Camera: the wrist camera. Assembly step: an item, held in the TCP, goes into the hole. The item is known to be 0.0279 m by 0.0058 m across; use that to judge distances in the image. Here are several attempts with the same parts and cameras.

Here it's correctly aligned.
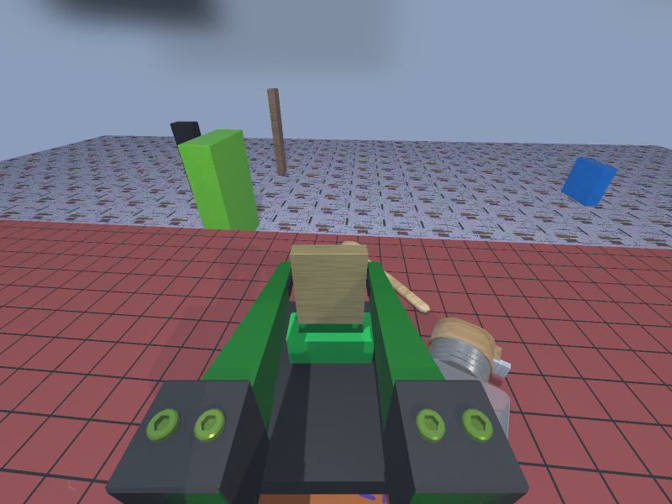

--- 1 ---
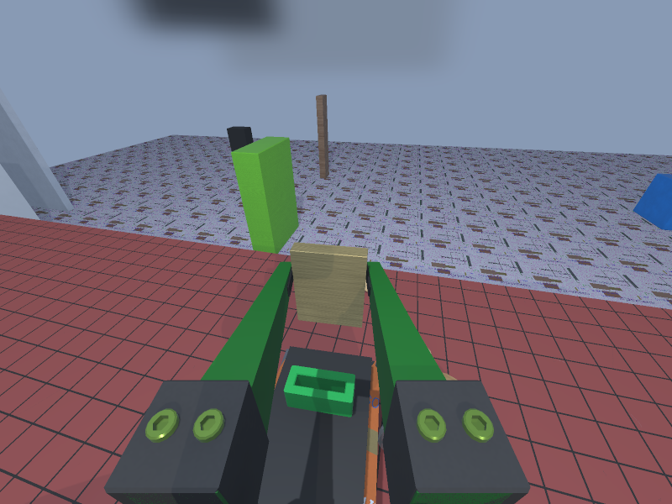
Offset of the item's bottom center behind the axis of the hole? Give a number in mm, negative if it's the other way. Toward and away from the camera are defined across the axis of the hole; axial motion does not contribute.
-3
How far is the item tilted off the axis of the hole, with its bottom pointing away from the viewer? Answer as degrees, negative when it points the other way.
0
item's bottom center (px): (330, 318)
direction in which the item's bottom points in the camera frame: [0.00, 0.84, 0.55]

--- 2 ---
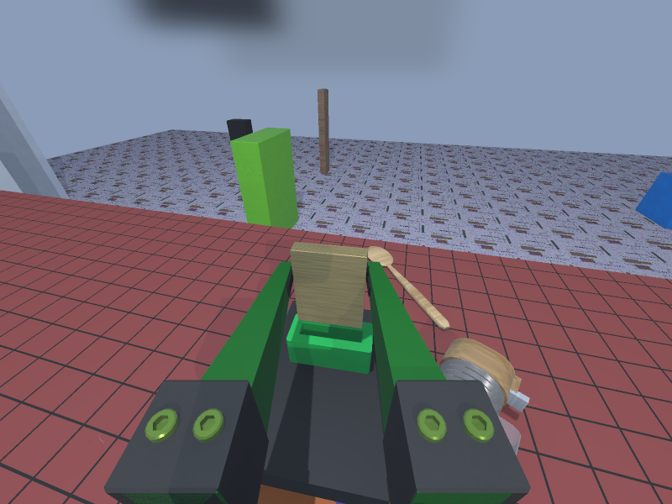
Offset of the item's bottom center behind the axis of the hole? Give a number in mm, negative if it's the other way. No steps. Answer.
0
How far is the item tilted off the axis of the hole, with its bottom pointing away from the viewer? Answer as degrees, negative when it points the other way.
0
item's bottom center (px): (330, 319)
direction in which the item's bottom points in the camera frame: [0.00, 0.84, 0.55]

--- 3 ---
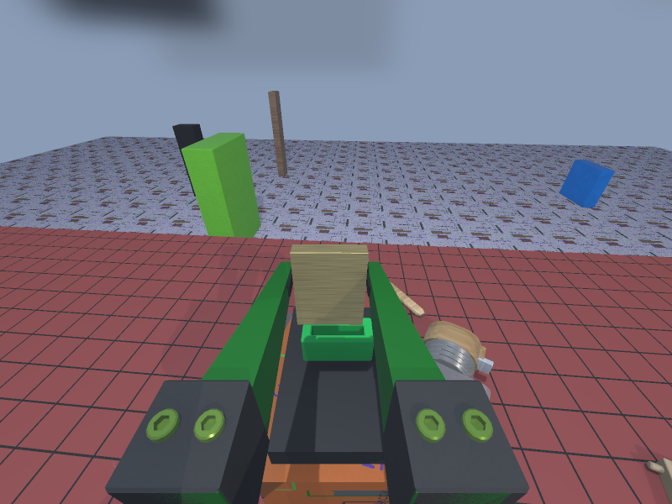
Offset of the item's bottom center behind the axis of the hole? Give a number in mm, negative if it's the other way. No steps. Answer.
-16
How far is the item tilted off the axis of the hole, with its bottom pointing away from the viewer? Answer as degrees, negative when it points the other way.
-1
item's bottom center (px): (330, 319)
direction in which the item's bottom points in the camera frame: [-0.01, 0.85, 0.53]

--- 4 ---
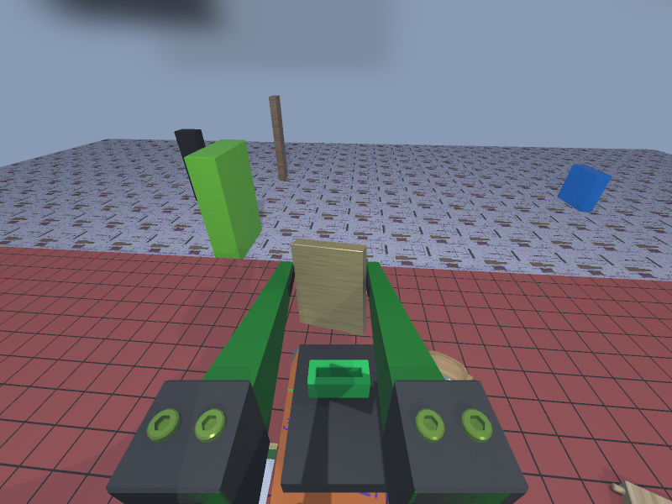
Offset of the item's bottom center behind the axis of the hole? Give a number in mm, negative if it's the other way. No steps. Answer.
-19
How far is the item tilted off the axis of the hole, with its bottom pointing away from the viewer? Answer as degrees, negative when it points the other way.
-10
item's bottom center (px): (332, 324)
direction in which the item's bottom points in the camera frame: [0.04, 0.92, 0.40]

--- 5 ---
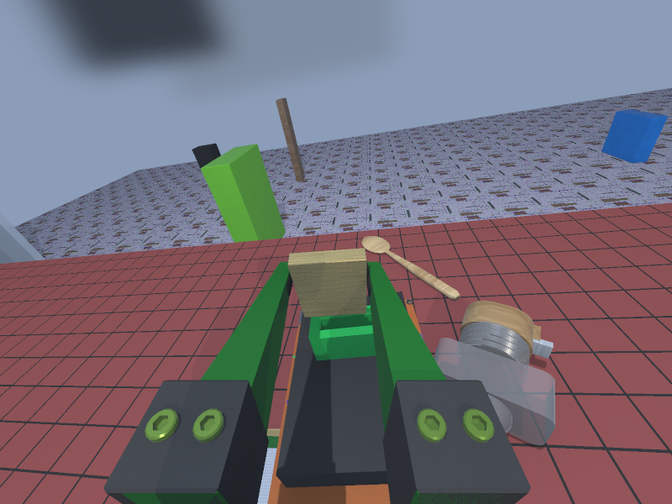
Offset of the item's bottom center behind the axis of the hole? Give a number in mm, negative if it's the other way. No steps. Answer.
+5
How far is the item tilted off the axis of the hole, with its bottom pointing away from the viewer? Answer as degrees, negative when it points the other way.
+13
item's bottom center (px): (335, 309)
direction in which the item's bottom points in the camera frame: [0.08, 0.69, 0.72]

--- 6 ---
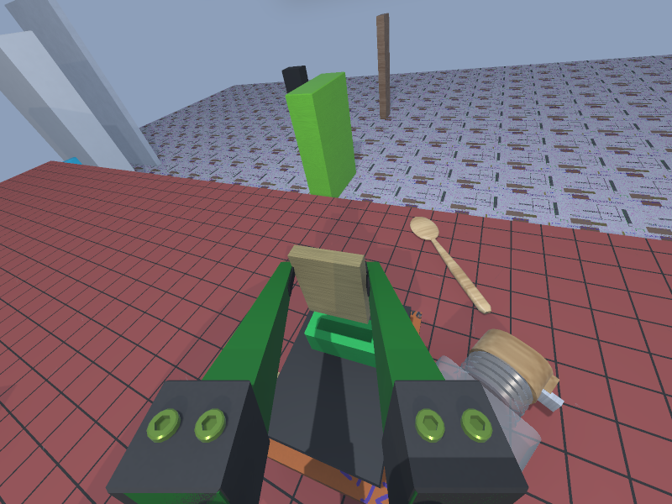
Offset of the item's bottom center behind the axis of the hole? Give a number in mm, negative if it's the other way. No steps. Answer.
0
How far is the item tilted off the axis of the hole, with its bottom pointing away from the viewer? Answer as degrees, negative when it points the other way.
0
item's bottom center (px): (339, 311)
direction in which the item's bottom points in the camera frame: [0.15, 0.72, 0.68]

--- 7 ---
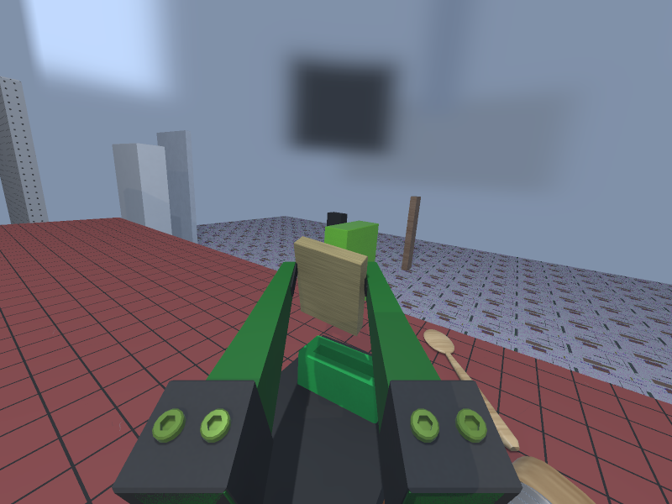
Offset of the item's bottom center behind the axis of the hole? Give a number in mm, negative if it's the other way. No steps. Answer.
+7
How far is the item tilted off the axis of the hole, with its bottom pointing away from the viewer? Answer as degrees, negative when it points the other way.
+20
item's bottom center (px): (330, 318)
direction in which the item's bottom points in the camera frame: [0.00, 0.84, 0.55]
